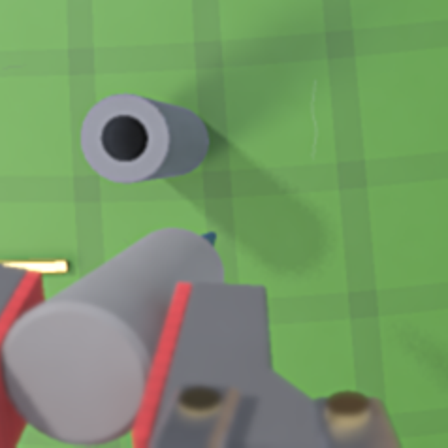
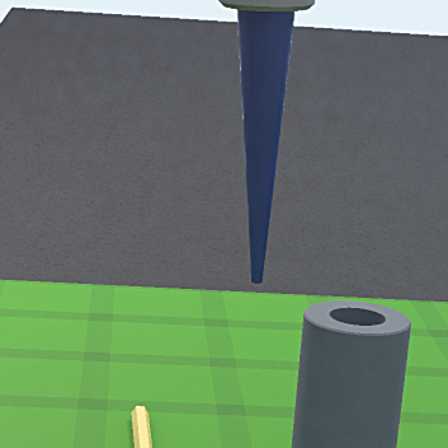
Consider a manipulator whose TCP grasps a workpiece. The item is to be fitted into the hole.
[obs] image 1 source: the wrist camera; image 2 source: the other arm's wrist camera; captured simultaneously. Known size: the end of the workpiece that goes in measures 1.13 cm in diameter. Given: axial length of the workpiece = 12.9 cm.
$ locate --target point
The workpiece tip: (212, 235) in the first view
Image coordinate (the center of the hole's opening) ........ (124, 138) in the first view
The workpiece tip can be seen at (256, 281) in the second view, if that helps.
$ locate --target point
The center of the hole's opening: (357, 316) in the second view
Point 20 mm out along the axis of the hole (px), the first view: (106, 137)
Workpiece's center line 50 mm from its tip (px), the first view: (179, 269)
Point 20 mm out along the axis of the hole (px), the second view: (366, 230)
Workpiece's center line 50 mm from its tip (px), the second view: (265, 32)
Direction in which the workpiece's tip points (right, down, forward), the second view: [-0.03, 0.94, 0.33]
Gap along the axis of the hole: 13.8 mm
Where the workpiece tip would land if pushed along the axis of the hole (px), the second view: (251, 345)
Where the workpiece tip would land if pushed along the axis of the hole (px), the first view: (219, 231)

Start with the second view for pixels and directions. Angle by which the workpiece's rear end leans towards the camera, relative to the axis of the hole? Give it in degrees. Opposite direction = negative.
1

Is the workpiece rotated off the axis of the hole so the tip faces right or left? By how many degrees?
Right, 3 deg

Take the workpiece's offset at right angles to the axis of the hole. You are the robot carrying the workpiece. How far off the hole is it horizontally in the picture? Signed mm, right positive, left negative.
-22.2 mm

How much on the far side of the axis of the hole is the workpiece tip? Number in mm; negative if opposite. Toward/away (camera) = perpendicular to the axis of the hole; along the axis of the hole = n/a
-27.1

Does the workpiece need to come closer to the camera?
No.
